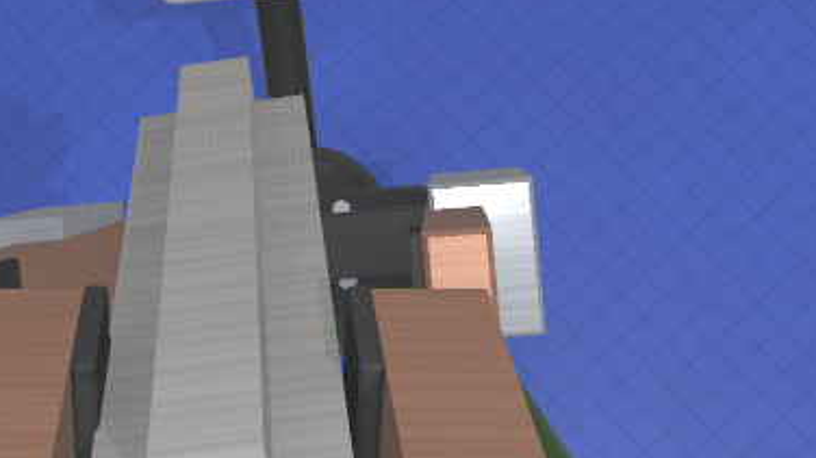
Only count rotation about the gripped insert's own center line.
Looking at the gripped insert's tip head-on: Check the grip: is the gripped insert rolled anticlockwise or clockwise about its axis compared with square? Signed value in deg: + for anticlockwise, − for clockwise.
-8.8

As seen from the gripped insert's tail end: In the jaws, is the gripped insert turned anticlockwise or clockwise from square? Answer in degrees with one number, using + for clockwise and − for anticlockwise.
-8.8

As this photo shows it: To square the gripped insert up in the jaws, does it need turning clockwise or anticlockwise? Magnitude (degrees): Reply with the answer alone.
Clockwise, 8.8 deg
